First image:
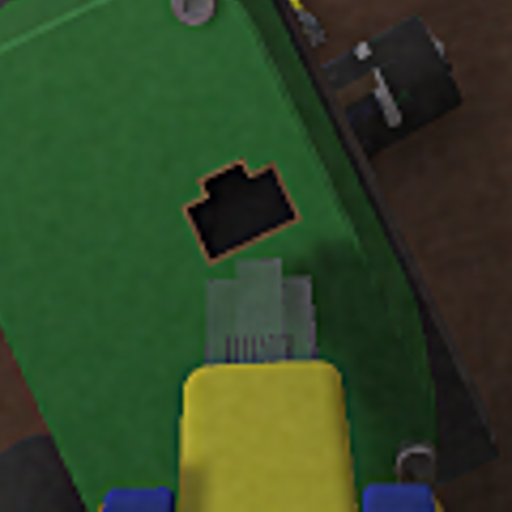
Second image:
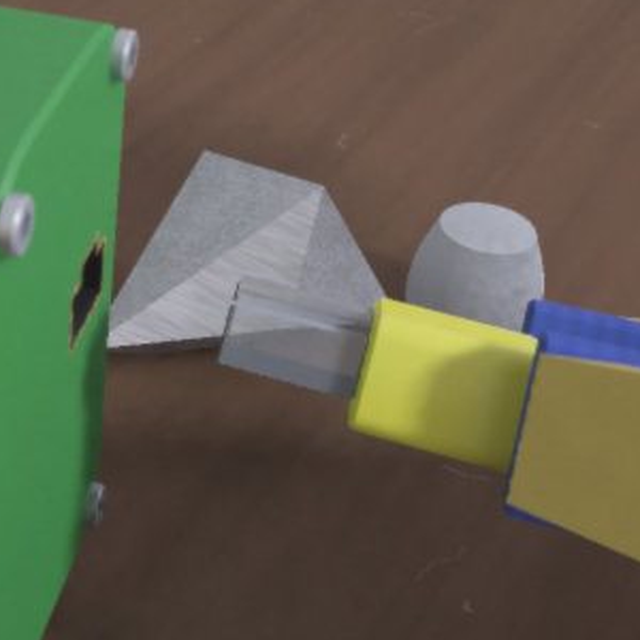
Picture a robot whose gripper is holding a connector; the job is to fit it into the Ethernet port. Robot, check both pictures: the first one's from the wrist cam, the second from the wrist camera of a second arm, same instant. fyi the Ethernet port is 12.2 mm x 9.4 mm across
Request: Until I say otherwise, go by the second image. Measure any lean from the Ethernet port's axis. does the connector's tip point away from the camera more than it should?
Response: no
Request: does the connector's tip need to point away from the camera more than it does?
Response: yes
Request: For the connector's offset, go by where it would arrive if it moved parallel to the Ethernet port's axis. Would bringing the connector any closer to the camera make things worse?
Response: No
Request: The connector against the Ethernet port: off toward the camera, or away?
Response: away
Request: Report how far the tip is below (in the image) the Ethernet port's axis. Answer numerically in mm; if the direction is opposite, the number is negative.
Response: -0.2
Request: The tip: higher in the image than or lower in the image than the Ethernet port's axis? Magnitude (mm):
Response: higher, 0.2 mm
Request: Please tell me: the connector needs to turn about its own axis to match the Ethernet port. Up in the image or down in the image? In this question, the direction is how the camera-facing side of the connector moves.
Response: down
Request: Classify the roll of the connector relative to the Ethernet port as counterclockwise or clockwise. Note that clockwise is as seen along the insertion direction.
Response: clockwise
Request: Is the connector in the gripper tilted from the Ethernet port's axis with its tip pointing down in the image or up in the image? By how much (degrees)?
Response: up, 3°
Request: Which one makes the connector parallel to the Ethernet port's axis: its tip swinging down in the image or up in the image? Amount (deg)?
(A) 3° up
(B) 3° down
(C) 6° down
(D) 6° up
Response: B
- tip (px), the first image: (258, 304)
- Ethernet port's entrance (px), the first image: (241, 213)
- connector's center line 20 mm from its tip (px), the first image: (264, 467)
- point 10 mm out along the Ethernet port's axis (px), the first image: (238, 266)
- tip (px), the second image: (228, 324)
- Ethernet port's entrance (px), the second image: (87, 294)
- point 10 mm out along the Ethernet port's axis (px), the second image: (173, 313)
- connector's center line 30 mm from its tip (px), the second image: (501, 397)
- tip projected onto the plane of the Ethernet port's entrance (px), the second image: (92, 293)
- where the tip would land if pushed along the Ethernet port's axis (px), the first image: (260, 215)
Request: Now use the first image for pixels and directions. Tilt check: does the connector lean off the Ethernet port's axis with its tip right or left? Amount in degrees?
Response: left, 3°
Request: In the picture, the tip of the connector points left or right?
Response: left
